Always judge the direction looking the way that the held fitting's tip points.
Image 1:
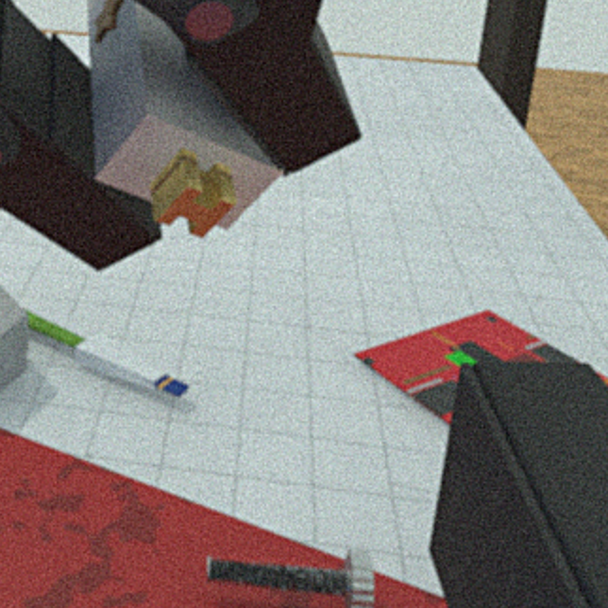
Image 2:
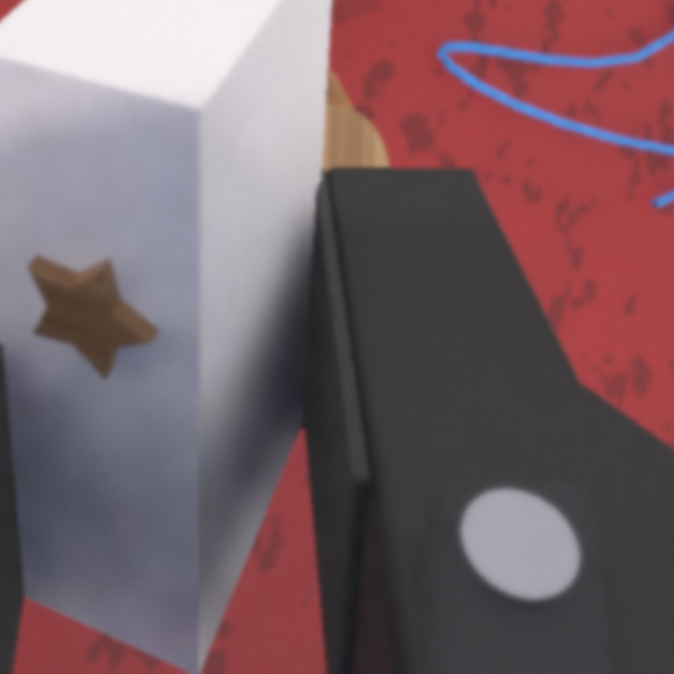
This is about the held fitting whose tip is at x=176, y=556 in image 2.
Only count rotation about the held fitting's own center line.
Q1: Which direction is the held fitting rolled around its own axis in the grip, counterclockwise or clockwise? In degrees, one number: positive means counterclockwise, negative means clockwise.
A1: -23

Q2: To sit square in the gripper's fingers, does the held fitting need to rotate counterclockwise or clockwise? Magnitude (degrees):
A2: Counterclockwise, 23°

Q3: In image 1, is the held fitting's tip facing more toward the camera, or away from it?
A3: Toward
